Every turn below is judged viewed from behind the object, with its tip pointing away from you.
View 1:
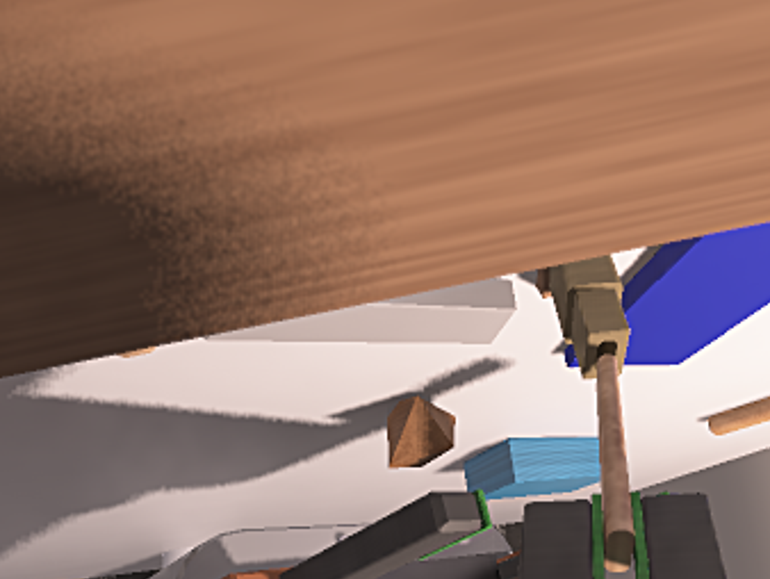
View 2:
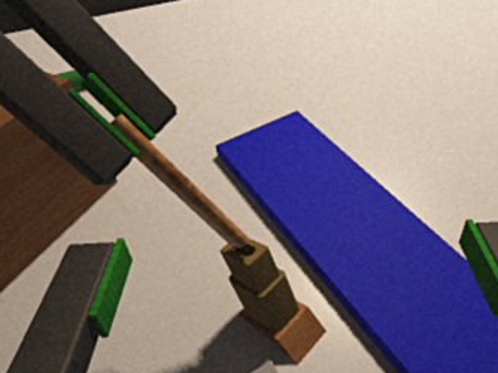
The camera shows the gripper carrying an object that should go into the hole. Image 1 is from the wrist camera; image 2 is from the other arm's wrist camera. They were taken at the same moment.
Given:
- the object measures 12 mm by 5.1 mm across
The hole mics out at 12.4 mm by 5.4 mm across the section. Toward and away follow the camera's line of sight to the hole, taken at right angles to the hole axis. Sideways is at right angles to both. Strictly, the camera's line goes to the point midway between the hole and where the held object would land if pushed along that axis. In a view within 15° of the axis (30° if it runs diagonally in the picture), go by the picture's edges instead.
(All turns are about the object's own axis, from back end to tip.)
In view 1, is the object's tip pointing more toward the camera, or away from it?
away
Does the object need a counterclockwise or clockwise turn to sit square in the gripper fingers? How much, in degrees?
counterclockwise, 6°
